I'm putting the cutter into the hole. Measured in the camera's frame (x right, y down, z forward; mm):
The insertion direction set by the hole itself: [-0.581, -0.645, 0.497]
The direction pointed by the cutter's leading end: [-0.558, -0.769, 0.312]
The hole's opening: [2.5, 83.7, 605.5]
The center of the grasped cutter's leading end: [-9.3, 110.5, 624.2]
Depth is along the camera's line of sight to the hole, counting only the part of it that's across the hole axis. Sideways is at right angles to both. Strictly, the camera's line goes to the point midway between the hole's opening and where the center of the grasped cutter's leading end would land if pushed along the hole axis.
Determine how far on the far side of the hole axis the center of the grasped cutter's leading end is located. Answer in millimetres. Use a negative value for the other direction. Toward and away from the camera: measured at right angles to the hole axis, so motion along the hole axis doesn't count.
25
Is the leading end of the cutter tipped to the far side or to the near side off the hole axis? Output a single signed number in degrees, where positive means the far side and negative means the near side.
-12
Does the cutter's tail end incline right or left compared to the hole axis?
left
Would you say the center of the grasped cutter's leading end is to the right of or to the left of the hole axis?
left
